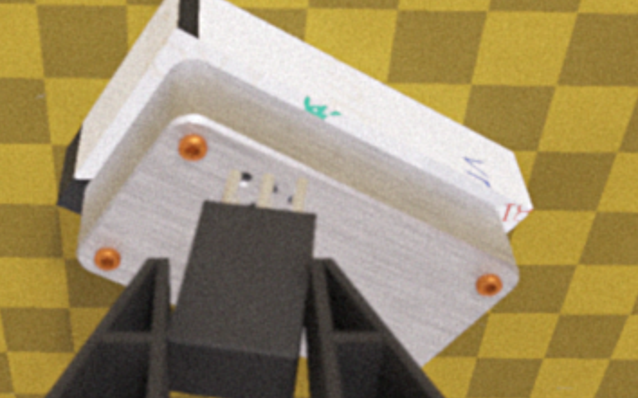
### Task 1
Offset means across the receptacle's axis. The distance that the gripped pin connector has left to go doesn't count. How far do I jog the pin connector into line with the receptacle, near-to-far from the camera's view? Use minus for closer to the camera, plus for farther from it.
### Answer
+14.1 mm
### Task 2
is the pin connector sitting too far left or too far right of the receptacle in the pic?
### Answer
too far right
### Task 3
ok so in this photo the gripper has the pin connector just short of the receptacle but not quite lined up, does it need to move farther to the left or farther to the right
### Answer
farther to the left
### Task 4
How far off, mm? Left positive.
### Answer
-1.0 mm
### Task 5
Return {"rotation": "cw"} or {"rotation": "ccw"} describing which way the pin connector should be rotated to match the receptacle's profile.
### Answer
{"rotation": "cw"}
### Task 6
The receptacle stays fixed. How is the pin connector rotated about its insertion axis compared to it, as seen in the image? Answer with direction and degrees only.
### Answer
counterclockwise 31 degrees
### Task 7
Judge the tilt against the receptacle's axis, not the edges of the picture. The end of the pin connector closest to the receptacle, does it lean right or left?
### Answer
It leans right.
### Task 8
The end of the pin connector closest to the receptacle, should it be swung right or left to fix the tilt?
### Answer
It should be swung left.
